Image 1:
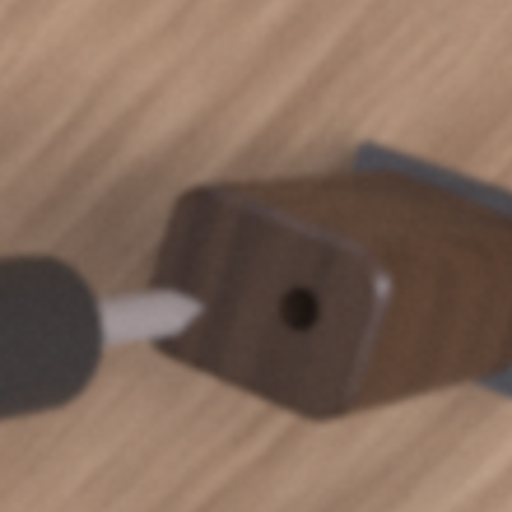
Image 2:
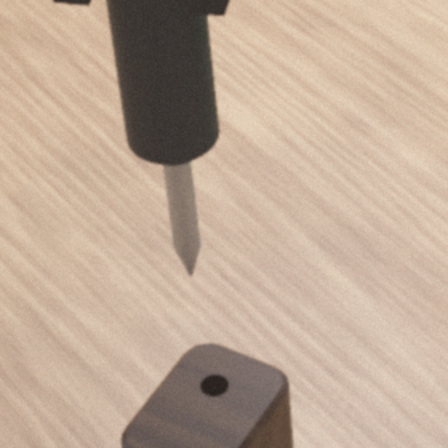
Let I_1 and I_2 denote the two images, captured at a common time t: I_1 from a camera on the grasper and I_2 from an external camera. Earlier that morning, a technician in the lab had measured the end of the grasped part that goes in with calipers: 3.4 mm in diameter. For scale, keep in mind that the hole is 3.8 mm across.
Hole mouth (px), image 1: (299, 309)
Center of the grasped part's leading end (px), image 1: (200, 307)
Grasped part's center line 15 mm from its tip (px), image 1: (99, 322)
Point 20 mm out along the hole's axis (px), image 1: (183, 330)
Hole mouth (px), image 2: (214, 385)
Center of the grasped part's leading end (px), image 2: (190, 274)
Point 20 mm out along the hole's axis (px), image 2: (202, 278)
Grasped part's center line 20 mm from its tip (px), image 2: (175, 155)
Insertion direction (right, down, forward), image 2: [0.08, 0.77, 0.63]
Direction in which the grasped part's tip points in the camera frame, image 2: [0.09, 0.77, 0.63]
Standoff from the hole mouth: 1.9 cm
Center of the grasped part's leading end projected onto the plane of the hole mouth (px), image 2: (202, 377)
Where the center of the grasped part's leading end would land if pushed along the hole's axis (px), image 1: (310, 288)
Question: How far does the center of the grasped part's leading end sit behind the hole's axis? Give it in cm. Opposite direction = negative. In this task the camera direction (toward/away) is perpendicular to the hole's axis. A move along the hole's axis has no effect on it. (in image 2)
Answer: 0.2
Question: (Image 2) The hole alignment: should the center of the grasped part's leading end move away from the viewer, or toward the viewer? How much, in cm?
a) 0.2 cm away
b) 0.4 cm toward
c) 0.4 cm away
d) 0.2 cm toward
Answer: d
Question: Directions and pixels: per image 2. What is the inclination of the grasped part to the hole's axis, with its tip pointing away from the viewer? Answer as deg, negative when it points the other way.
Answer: 0
